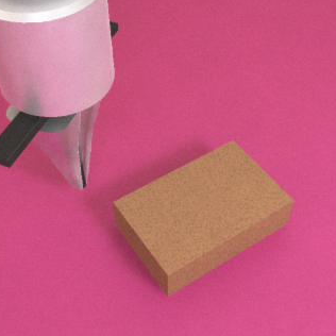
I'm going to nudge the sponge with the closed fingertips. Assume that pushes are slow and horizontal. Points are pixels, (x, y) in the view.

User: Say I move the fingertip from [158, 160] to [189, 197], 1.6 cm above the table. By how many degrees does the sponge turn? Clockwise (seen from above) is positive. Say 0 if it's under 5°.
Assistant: 0
